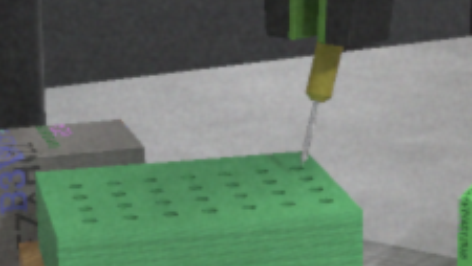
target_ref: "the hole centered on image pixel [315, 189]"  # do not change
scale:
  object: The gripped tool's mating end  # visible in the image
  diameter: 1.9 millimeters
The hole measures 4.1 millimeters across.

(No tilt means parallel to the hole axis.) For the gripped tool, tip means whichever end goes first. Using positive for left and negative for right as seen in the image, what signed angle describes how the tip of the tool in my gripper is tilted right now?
14°

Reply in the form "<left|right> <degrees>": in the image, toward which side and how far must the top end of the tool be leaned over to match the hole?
left 14

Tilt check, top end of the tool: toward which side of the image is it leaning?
Right

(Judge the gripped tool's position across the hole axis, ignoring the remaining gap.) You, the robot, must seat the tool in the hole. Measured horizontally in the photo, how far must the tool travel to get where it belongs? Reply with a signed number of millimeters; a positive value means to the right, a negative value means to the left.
+4 mm

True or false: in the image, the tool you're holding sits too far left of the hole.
True

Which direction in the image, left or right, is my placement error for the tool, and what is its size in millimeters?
Left, 4 mm

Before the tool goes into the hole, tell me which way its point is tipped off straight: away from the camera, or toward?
Toward

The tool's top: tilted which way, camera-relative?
Away from the camera.

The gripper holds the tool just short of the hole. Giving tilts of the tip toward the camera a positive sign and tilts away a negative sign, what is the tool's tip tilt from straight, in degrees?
+18°

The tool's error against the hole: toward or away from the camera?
Away

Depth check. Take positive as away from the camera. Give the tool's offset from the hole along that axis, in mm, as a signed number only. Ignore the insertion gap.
+10

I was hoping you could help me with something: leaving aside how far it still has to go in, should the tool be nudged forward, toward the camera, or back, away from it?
forward
